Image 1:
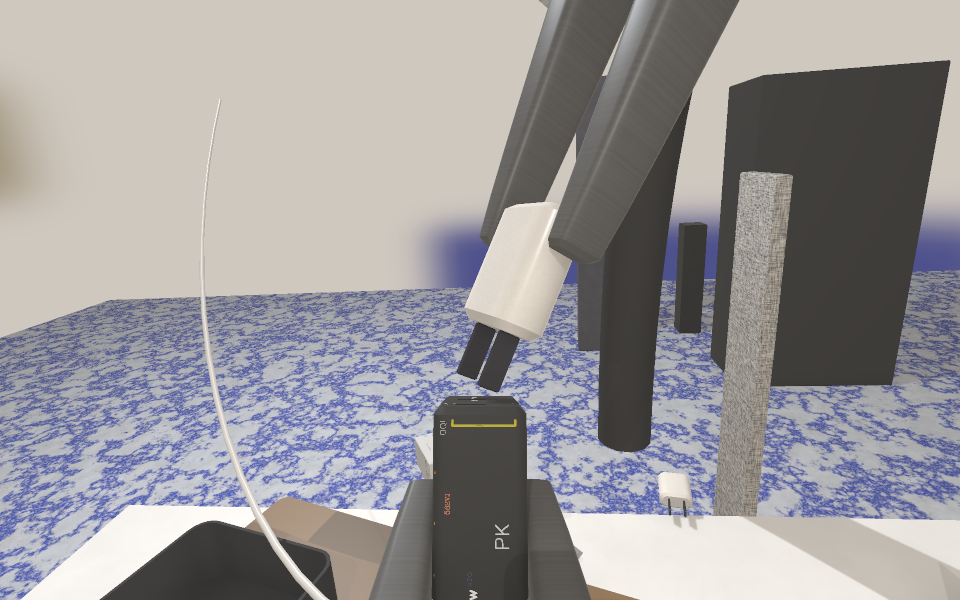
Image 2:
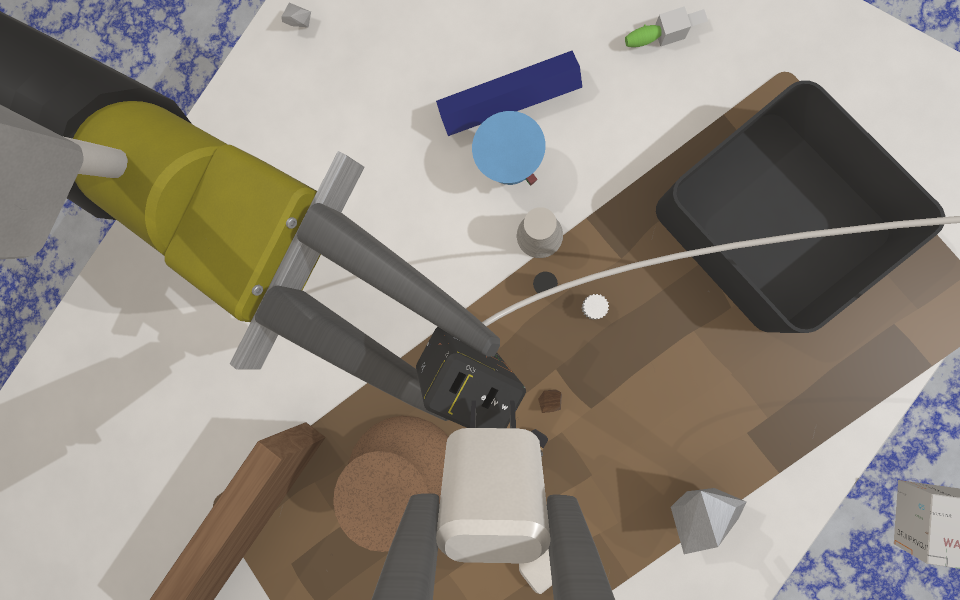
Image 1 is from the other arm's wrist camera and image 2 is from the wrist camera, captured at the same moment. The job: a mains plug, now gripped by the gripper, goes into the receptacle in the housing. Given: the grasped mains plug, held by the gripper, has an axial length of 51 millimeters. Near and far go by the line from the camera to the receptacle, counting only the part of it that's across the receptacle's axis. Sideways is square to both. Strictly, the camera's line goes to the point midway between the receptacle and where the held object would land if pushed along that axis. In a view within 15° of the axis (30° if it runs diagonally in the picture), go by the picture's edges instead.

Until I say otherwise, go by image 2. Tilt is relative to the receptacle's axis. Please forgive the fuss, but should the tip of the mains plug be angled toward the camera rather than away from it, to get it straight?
No
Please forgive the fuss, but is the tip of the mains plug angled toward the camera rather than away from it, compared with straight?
Yes
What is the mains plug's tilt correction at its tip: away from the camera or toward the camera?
The tip needs 12.0° away from the camera.
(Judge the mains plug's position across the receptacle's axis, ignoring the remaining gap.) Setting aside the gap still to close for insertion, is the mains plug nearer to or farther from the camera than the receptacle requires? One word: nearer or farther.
farther
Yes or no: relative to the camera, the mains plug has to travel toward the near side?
Yes
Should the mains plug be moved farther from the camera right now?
No
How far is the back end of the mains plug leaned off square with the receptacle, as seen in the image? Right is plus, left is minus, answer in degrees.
-18.9°
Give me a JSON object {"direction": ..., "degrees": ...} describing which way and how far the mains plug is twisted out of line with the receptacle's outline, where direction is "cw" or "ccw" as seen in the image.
{"direction": "ccw", "degrees": 30.8}
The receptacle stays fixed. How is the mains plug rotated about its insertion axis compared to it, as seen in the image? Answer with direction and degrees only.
counterclockwise 30.8 degrees
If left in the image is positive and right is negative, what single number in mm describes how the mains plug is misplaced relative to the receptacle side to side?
-3.0 mm
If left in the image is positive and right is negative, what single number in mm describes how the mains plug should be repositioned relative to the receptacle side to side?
+3.0 mm
